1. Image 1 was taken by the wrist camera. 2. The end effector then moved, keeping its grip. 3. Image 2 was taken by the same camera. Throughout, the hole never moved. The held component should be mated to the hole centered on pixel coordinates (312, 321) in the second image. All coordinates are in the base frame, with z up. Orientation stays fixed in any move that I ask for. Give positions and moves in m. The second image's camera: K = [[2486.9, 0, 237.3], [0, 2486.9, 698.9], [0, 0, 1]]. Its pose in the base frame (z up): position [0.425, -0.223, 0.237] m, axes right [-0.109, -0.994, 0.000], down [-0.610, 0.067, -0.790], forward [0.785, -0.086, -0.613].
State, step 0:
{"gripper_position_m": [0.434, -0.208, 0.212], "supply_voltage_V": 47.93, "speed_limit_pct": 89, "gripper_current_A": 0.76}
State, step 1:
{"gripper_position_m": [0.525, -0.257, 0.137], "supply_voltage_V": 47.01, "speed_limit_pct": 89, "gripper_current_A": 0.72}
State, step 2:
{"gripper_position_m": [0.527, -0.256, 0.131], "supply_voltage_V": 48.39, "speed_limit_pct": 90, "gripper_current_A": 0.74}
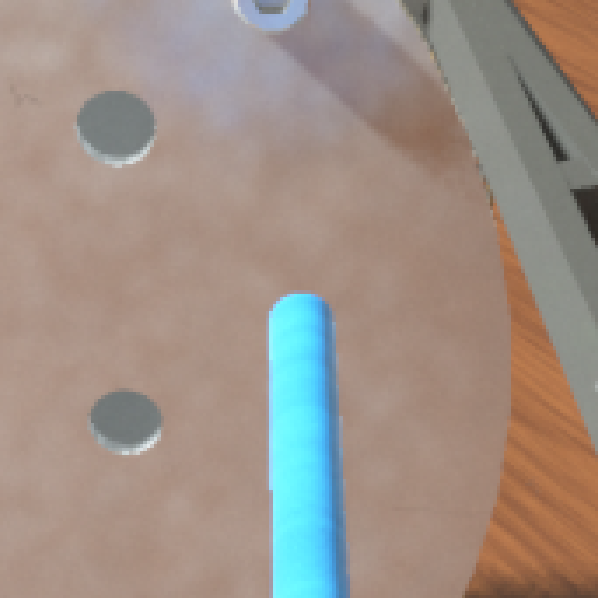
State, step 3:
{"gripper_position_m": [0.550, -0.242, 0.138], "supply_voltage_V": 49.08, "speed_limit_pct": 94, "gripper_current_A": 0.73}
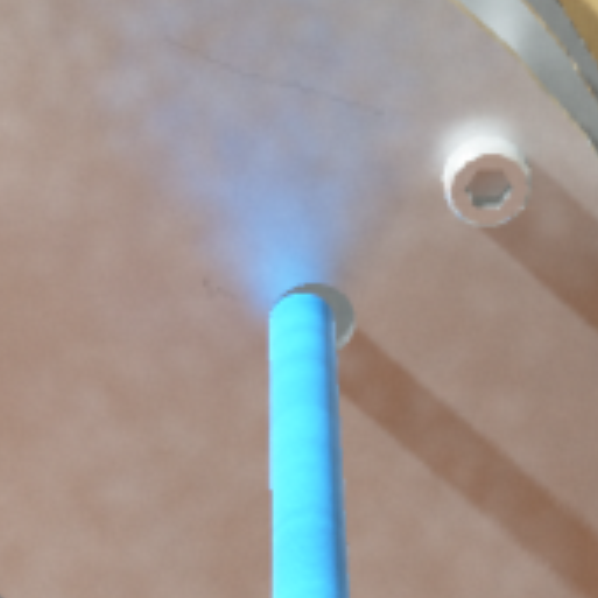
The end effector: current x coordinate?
0.550 m

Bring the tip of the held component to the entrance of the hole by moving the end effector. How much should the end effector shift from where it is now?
[0.000, -0.001, 0.000]

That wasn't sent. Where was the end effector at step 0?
[0.434, -0.208, 0.212]
